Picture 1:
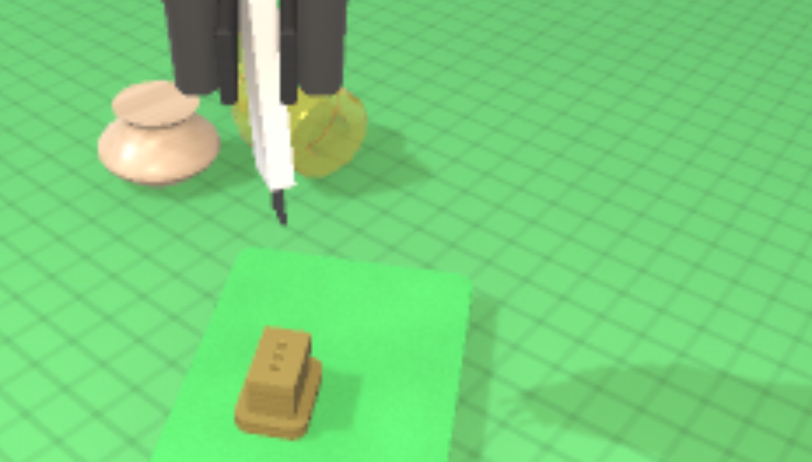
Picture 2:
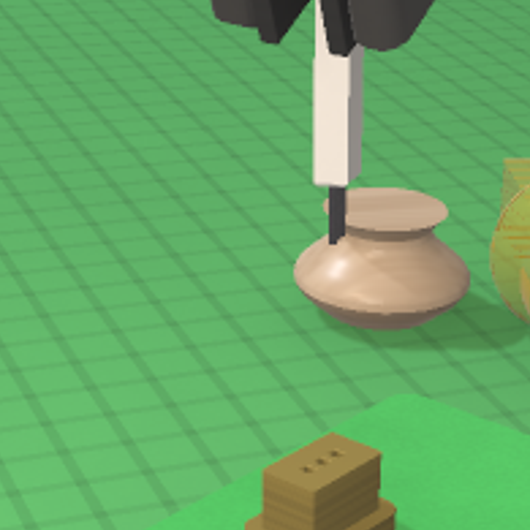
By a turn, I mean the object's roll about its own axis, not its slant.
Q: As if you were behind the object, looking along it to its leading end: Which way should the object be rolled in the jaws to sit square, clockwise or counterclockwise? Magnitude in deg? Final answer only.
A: 14.9 degrees clockwise

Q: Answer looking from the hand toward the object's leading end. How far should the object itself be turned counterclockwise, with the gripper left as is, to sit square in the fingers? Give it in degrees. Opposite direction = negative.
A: -14.9
